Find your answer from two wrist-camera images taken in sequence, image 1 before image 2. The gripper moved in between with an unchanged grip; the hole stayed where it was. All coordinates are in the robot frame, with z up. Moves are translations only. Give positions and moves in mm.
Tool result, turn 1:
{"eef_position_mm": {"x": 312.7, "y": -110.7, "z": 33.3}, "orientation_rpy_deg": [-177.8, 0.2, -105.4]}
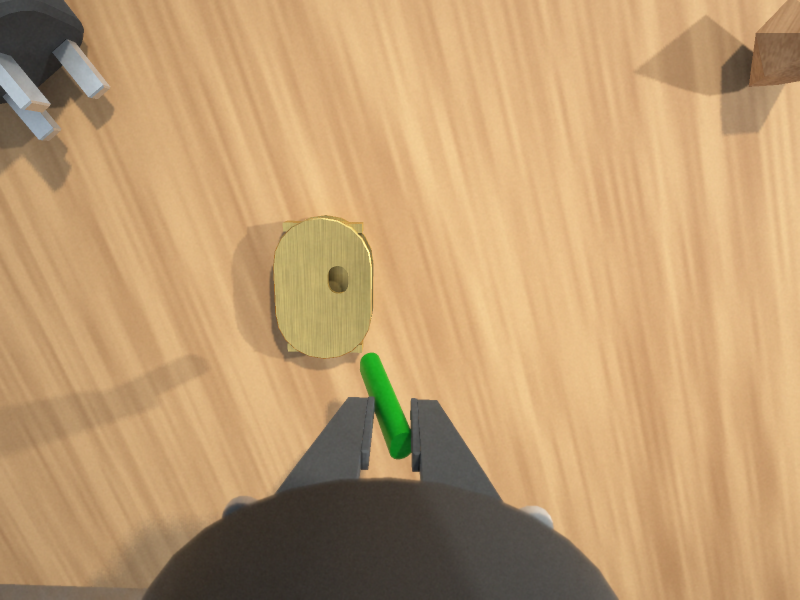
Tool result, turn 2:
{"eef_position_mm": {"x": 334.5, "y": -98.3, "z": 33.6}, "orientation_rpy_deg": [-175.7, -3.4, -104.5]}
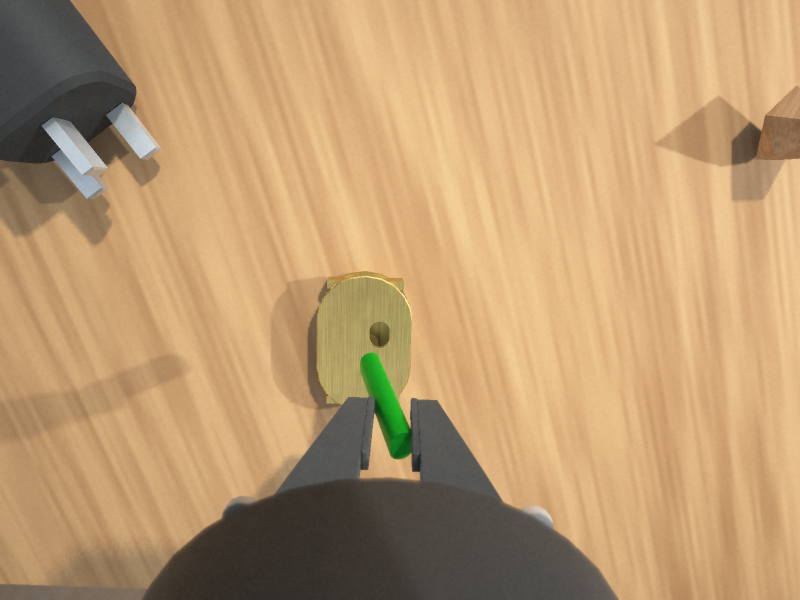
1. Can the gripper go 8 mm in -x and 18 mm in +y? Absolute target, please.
{"x": 326.5, "y": -80.3, "z": 33.6}
